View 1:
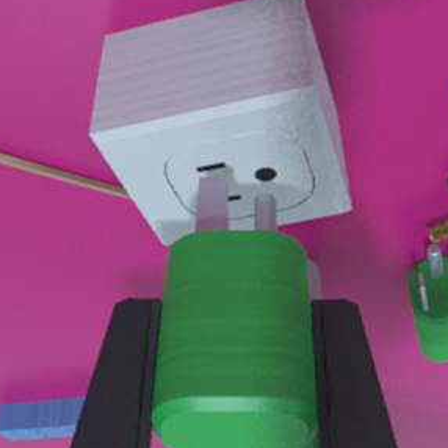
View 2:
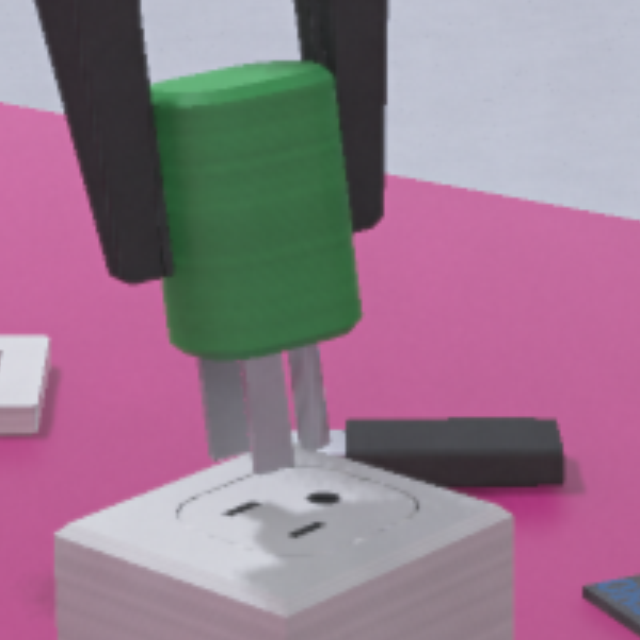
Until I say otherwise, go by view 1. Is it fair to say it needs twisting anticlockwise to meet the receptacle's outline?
Yes
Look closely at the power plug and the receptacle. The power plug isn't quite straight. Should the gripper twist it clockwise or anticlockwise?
anticlockwise
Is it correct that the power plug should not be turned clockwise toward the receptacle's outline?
Yes
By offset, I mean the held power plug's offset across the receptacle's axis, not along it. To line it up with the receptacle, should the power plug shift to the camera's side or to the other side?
the other side
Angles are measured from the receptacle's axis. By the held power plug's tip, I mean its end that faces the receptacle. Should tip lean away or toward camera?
toward
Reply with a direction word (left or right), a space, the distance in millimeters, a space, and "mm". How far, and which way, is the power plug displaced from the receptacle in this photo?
left 0.7 mm
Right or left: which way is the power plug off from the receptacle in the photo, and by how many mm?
Left, 0.7 mm
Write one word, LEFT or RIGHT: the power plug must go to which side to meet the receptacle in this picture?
RIGHT
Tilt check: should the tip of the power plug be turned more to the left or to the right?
left
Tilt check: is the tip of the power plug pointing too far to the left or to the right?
right
